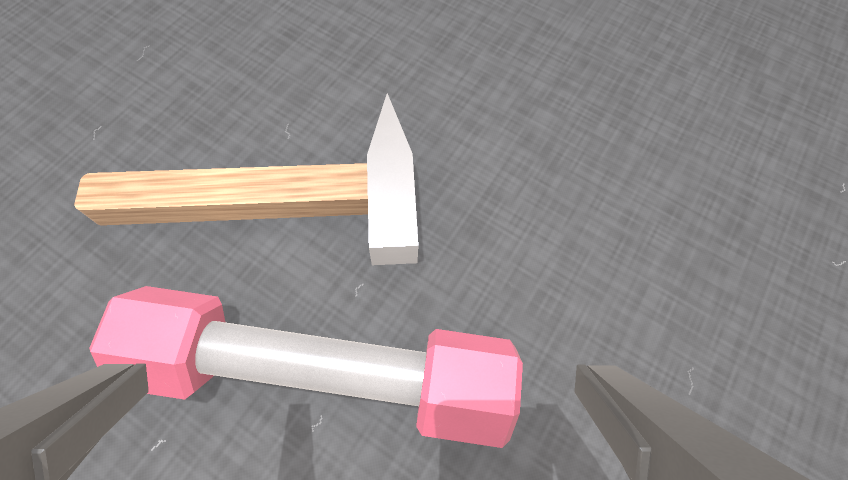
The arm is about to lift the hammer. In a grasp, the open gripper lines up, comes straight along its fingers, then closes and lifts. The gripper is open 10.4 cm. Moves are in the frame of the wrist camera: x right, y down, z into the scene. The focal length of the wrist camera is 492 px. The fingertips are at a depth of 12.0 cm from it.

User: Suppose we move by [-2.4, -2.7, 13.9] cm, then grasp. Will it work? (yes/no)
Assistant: no

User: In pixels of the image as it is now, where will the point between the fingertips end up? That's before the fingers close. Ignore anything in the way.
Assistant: [351, 252]

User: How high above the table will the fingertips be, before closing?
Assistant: 1.1 cm

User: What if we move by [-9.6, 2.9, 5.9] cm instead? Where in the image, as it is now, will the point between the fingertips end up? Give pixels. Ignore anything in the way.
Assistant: [121, 413]

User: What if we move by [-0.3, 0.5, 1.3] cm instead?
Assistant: [358, 384]
